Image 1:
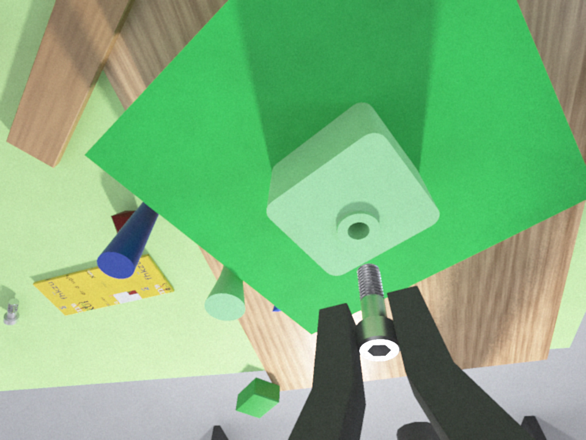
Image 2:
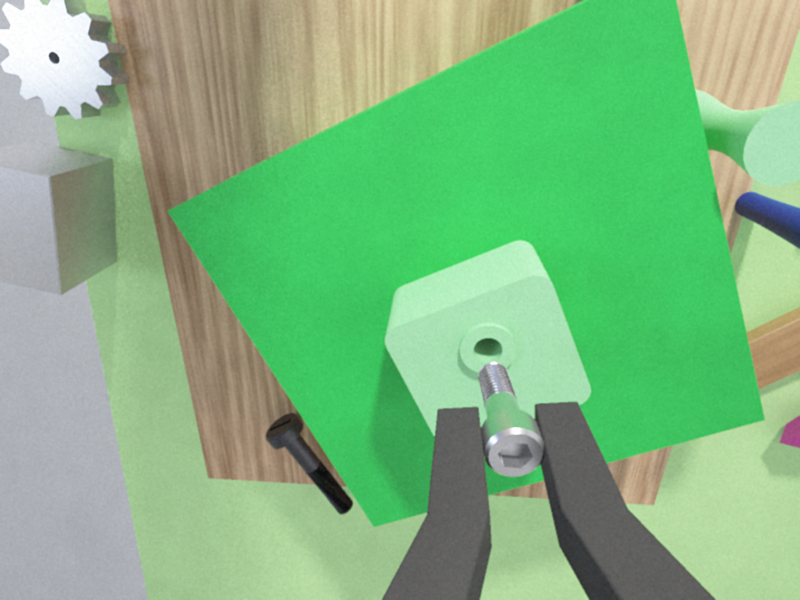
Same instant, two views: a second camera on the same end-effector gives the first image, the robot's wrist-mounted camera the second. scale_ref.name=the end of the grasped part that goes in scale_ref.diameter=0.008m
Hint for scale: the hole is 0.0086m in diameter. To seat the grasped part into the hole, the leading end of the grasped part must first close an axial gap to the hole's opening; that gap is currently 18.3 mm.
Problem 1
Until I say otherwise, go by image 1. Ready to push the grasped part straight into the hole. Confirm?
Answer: Not yet. Swing the grasped part's rear end 2.7° right and 2.3° toward the camera, pivoting on its tip. Move the grasped part 0.6 mm left and 3.6 mm toward the camera. Then push it straight in.

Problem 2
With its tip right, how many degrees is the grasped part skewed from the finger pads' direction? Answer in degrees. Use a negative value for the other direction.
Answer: 3.0
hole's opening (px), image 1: (358, 231)
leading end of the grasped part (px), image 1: (368, 270)
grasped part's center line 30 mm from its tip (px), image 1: (378, 347)
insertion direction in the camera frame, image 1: [0.02, -0.59, 0.81]
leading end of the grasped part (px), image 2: (492, 374)
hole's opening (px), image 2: (487, 350)
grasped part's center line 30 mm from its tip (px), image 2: (514, 451)
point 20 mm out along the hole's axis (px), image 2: (494, 389)
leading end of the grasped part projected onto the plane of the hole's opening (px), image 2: (486, 339)
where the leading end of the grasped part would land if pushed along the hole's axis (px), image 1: (361, 237)
